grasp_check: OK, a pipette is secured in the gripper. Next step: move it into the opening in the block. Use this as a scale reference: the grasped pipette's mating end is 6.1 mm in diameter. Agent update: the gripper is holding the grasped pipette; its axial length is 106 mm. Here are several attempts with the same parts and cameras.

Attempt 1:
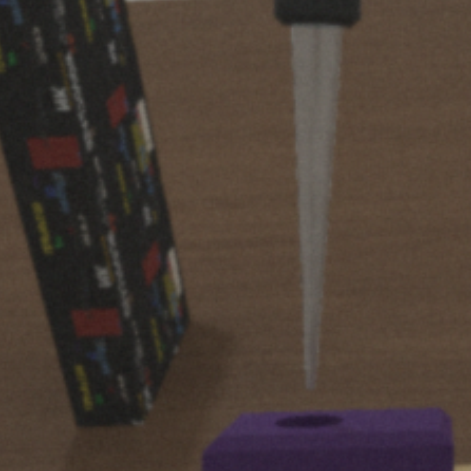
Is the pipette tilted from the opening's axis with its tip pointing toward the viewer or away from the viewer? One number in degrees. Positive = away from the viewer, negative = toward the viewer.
8

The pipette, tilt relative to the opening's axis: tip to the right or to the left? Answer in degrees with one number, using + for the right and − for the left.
-1

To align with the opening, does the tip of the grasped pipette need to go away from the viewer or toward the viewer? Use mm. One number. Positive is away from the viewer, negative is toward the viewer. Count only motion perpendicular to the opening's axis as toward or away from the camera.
-1.8
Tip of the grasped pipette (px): (310, 388)
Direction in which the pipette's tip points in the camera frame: [-0.02, 1.00, 0.03]
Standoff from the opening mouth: 3.6 mm

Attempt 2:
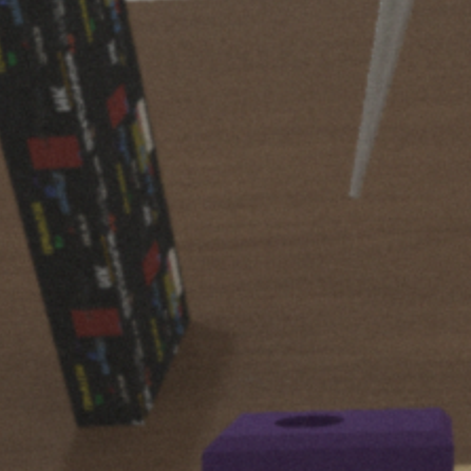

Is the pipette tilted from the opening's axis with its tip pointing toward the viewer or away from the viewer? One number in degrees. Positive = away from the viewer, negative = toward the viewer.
8

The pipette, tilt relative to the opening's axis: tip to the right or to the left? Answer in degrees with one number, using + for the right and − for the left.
-13

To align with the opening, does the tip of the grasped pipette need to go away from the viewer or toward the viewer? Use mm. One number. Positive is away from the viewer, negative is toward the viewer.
-6.1
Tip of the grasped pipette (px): (354, 196)
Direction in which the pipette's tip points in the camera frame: [-0.22, 0.98, 0.00]
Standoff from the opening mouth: 26.5 mm

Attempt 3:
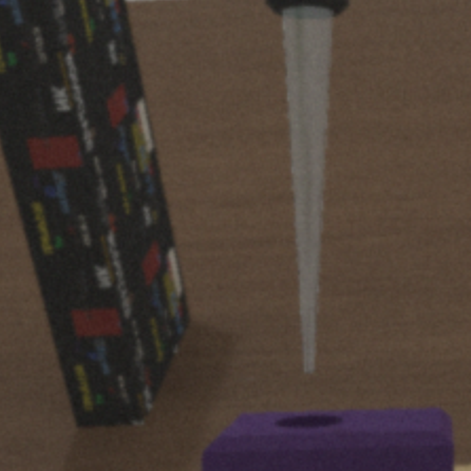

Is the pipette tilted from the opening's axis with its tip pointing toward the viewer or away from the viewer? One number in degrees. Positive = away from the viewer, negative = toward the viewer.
0

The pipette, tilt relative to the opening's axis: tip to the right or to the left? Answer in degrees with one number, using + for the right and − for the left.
0

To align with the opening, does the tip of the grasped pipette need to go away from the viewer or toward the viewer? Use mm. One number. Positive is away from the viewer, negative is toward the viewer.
0.0
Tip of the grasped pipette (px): (309, 371)
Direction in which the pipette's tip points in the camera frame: [0.02, 0.99, -0.10]
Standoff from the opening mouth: 5.7 mm

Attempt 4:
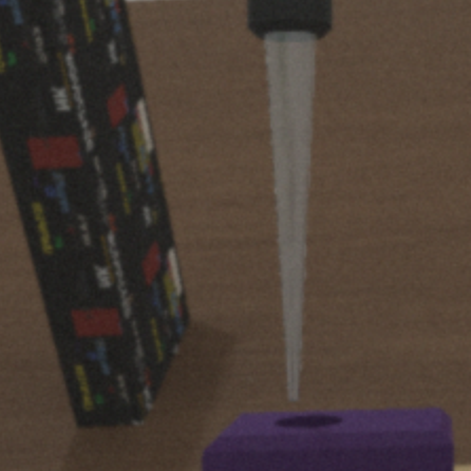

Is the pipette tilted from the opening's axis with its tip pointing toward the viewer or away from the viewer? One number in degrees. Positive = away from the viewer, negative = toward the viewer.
0

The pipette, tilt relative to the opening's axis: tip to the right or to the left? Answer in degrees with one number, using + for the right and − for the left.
0

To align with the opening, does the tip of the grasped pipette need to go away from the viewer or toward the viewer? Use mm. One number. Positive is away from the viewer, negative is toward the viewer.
0.5
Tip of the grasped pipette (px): (293, 400)
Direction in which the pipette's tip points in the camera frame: [0.03, 0.99, -0.10]
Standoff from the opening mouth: 2.6 mm

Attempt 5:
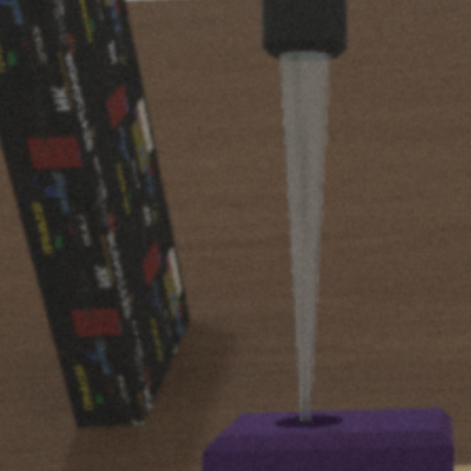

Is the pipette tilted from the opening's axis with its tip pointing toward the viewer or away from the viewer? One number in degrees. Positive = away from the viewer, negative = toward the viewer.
0

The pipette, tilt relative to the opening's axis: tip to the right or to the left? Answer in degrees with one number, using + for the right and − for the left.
0

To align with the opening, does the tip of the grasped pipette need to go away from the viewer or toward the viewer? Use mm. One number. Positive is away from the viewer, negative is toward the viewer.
0.4
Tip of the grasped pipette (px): (305, 420)
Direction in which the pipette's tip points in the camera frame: [0.02, 1.00, -0.10]
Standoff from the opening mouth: 0.2 mm

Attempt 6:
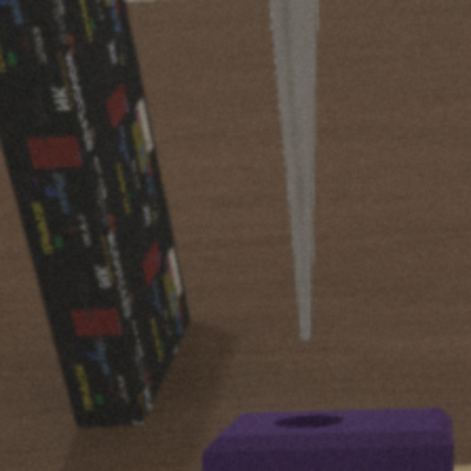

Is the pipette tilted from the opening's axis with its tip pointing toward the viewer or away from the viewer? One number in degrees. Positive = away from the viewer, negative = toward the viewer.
-1

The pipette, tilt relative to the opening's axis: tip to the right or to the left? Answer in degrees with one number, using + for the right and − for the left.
2

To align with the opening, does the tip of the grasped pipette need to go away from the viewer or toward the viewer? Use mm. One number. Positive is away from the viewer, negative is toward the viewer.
4.6
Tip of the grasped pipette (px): (306, 339)
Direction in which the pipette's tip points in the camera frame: [0.06, 0.99, -0.12]
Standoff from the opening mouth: 10.0 mm

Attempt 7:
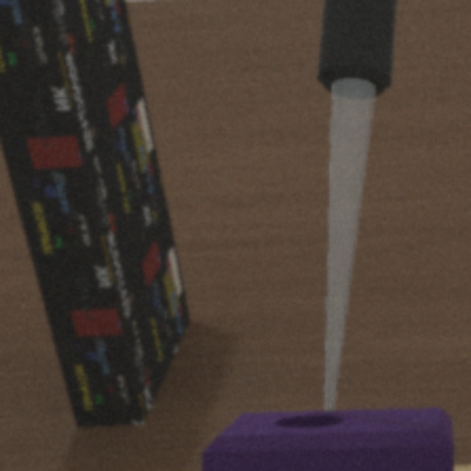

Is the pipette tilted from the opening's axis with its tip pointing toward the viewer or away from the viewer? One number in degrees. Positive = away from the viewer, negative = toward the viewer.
-15

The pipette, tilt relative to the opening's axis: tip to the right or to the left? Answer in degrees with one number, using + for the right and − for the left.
-5

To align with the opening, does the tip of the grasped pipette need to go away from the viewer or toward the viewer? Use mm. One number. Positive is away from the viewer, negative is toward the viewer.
-4.7
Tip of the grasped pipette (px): (329, 410)
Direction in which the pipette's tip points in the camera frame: [-0.03, 0.93, -0.36]
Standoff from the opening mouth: 0.3 mm

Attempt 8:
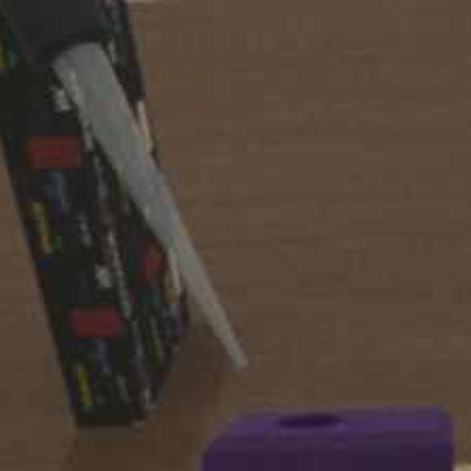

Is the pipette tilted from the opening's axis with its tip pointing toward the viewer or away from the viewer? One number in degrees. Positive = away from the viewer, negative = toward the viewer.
-8

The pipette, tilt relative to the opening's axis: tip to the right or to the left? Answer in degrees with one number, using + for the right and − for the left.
28
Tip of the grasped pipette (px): (242, 367)
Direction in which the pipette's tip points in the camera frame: [0.50, 0.86, -0.13]
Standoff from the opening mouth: 6.5 mm
